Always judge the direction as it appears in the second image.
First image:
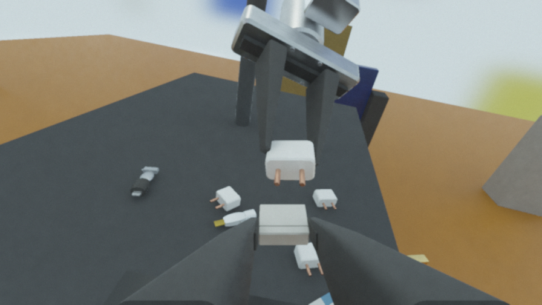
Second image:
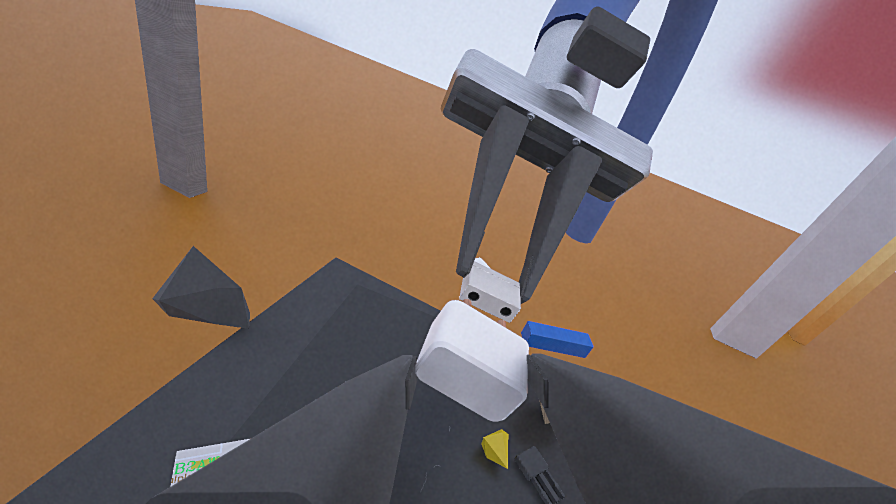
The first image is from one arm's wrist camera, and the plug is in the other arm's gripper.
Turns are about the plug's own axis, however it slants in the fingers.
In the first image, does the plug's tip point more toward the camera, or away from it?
toward
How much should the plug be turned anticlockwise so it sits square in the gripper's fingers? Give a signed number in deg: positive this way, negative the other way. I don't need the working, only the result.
30
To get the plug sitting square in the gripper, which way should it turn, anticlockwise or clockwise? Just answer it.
anticlockwise
